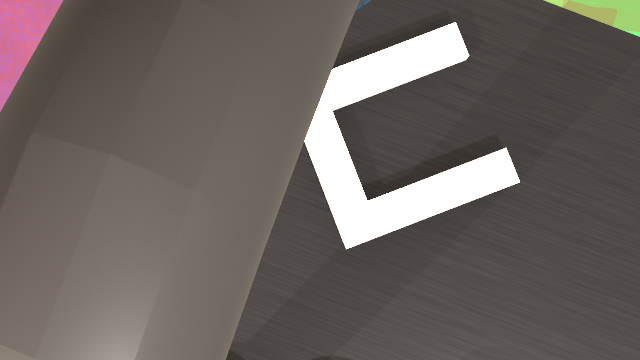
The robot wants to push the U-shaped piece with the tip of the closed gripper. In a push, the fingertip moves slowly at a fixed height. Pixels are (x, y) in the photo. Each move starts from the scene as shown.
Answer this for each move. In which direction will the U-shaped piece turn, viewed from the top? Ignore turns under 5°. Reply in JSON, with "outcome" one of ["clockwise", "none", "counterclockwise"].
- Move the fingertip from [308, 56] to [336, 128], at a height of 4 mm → {"outcome": "counterclockwise"}
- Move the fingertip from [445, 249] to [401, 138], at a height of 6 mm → {"outcome": "counterclockwise"}
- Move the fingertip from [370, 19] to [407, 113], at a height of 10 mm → {"outcome": "clockwise"}
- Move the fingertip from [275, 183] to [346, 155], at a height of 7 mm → {"outcome": "none"}
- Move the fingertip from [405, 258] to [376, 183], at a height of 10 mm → {"outcome": "clockwise"}
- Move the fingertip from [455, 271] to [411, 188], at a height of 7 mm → {"outcome": "none"}
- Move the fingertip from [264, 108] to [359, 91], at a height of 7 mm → {"outcome": "clockwise"}
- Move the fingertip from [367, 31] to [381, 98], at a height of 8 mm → {"outcome": "none"}
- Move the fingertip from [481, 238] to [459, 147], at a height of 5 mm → {"outcome": "counterclockwise"}
